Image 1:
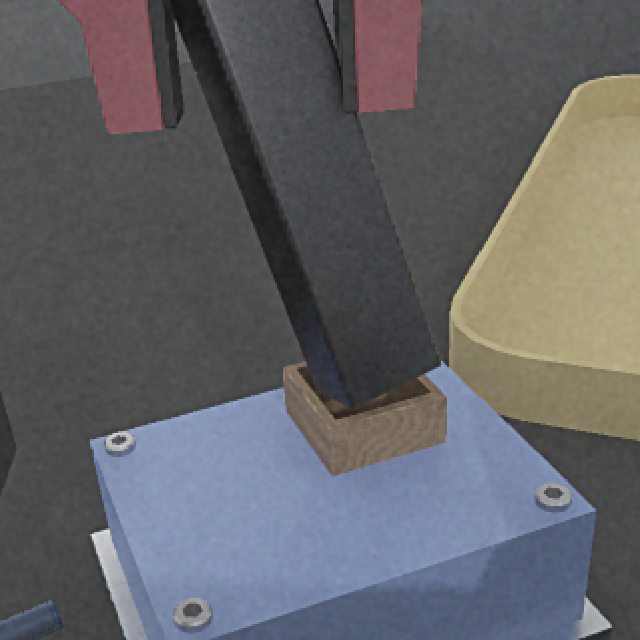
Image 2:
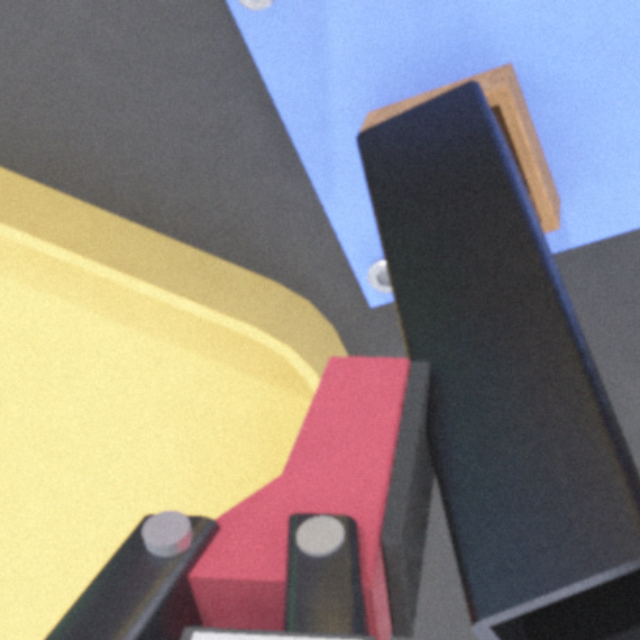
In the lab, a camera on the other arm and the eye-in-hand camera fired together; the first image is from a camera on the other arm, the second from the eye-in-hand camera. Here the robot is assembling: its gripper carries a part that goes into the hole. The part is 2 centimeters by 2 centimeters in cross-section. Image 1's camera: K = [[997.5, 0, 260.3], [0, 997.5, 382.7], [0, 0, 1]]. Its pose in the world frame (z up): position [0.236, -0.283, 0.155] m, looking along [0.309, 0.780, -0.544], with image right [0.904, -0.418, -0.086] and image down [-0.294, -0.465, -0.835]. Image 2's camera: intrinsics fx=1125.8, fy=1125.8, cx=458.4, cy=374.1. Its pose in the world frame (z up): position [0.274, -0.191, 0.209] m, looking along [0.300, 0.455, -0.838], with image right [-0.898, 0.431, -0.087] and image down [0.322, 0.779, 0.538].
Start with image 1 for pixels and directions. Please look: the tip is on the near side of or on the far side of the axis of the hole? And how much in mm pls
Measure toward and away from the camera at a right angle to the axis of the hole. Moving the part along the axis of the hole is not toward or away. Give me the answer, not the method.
6 mm to the near side
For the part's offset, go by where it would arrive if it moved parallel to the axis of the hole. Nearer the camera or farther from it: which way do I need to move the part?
Farther from it.
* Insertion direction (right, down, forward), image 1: [0.09, 0.83, 0.54]
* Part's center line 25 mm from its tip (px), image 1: [333, 257]
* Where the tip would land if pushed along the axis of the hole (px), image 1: [377, 397]
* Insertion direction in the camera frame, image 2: [0.09, -0.54, 0.84]
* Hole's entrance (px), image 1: [361, 380]
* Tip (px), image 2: [439, 156]
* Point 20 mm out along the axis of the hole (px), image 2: [447, 240]
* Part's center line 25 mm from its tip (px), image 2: [474, 263]
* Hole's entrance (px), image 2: [459, 184]
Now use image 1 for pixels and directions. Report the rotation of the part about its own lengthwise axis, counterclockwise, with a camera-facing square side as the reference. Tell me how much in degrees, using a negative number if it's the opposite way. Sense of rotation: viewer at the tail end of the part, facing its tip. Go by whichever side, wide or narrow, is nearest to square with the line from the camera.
18
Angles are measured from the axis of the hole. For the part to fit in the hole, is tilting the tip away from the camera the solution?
Yes
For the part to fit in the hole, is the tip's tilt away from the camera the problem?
No
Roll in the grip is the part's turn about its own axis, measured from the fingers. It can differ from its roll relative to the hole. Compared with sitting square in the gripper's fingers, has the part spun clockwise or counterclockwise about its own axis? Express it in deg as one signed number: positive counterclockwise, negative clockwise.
19
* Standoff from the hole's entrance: 5 mm
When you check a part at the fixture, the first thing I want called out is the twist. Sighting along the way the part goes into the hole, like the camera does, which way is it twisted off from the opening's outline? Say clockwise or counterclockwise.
counterclockwise
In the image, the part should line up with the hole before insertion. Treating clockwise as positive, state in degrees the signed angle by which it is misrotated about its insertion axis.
-2°
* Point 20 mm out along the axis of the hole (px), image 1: [358, 293]
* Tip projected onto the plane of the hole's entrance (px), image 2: [443, 144]
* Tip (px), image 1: [376, 377]
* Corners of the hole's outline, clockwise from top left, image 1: [295, 368], [385, 344], [432, 392], [335, 420]
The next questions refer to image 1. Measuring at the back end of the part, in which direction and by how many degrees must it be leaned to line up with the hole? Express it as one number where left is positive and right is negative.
-17°
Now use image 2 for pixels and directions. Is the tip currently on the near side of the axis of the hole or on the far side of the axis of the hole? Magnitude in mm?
6 mm to the near side
